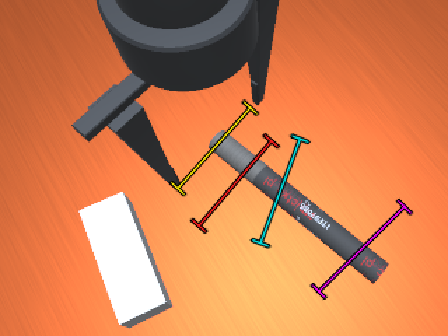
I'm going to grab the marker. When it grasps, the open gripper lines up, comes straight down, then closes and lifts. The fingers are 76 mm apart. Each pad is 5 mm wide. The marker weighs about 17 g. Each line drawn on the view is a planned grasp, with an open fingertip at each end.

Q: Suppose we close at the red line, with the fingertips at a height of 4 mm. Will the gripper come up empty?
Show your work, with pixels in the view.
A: Open fingertips: [198, 225] and [271, 141]
Way in: clear.
The fingers overlap it by 12 mm from their tips.
Width at the pads: 16 mm
Once gripped, the pads press on it head-on.
Weight: about 17 g
Center of mass: [294, 203], 41 mm horizontally from the middle of where it's gripped
The pads can hold that.
Answer: No
